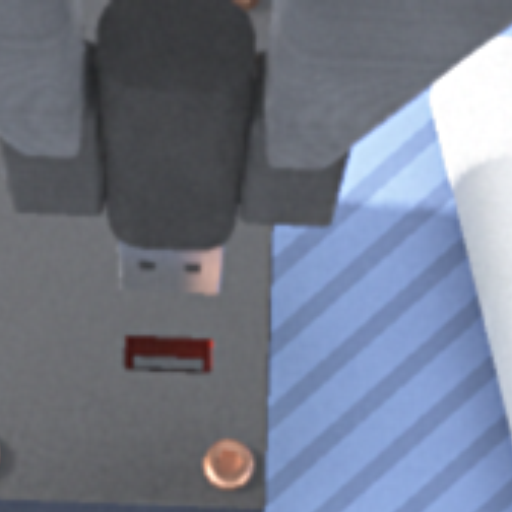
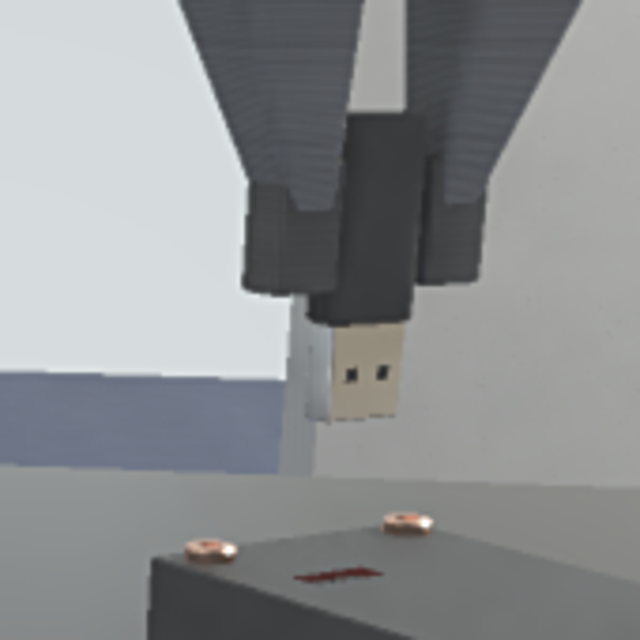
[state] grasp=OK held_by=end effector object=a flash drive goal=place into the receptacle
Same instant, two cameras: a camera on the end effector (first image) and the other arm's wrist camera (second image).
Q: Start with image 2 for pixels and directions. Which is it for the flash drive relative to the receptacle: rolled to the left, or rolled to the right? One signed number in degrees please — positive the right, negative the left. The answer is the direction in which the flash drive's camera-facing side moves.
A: 0

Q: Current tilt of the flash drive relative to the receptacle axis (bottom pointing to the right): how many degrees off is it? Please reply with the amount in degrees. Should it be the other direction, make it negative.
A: 0
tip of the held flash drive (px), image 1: (170,273)
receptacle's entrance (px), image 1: (168,354)
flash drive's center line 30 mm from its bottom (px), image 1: (174,98)
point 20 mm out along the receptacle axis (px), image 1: (170,275)
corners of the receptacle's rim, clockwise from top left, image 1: (124,334), (212,338), (211,373), (123,369)
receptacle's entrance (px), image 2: (338,576)
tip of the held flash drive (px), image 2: (351,416)
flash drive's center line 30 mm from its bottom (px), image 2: (370,171)
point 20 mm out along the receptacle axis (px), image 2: (351,421)
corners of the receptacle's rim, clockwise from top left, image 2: (289,577), (361,566), (387,574), (315,585)
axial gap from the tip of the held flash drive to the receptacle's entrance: 21 mm
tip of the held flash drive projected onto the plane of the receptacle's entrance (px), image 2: (338,575)
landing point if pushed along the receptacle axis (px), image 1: (168,354)
